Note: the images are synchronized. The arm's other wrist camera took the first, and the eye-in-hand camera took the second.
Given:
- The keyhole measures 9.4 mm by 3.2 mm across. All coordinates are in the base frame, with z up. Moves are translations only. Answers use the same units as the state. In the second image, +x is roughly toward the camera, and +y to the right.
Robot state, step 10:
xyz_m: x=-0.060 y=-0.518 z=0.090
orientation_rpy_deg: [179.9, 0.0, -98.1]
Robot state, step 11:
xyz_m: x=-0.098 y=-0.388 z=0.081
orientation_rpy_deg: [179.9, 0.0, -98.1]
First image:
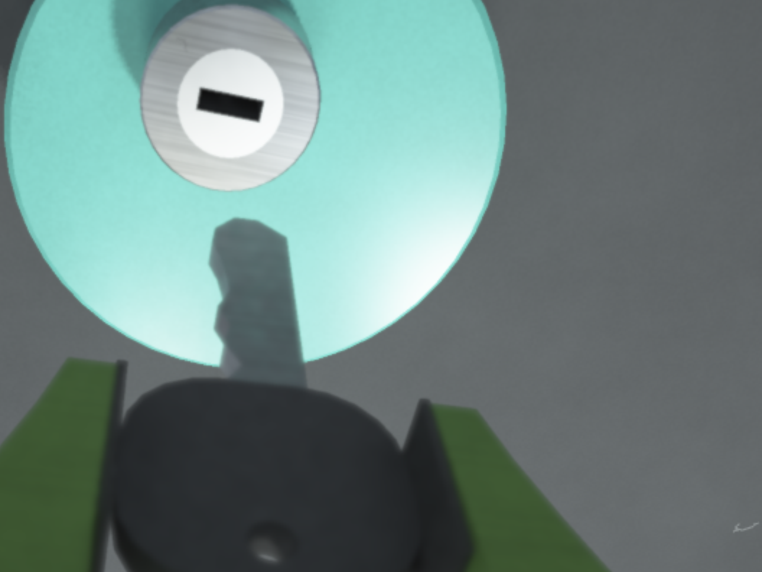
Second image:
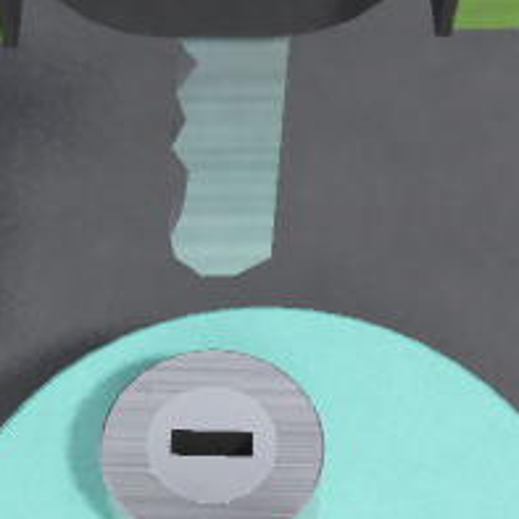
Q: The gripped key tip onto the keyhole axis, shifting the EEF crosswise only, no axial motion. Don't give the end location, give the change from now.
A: x=-0.002 y=-0.001 z=0.000
